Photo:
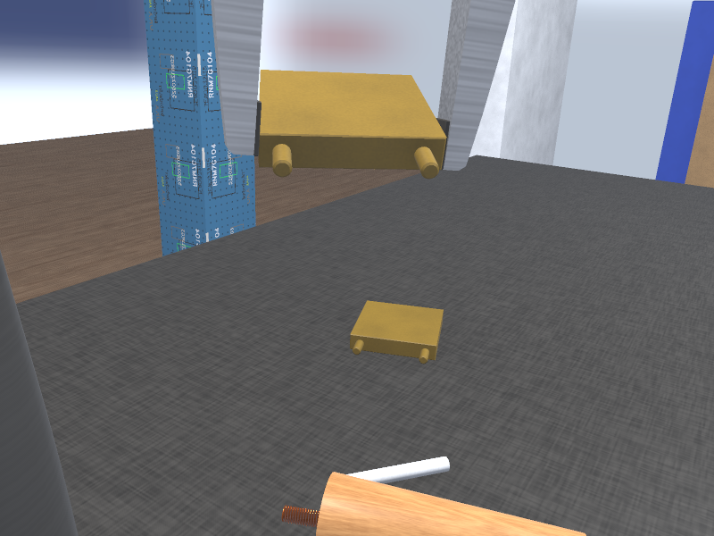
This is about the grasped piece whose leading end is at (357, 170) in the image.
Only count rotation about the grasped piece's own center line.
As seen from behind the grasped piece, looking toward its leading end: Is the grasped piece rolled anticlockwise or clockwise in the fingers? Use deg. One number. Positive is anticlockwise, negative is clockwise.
-7

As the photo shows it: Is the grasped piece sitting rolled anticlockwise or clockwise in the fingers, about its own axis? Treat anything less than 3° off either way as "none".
anticlockwise

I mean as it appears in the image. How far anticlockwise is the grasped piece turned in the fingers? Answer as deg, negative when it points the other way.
7

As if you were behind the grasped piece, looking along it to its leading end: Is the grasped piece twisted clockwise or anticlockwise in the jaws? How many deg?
7° clockwise
